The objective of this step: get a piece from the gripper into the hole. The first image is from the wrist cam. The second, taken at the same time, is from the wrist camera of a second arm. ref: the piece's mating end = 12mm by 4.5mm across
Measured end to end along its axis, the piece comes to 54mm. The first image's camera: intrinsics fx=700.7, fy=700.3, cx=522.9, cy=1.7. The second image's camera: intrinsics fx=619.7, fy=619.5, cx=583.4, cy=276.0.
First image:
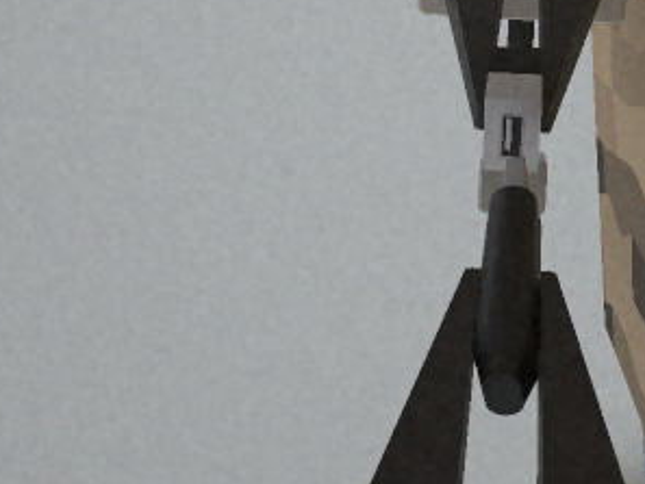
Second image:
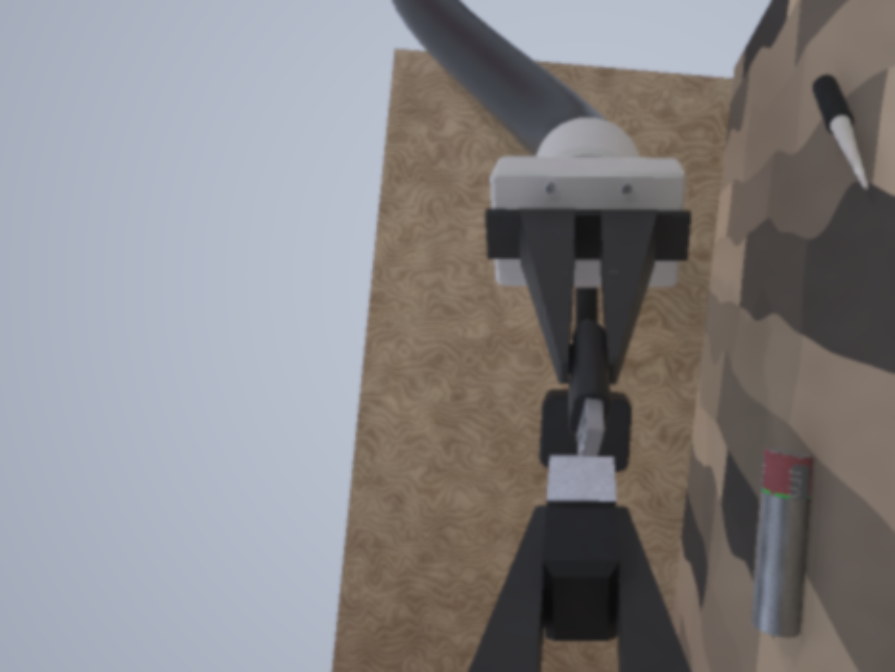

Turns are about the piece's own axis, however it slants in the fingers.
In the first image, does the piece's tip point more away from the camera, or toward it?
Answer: away
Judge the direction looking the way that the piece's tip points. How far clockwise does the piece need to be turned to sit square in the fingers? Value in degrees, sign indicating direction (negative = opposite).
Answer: +10.8
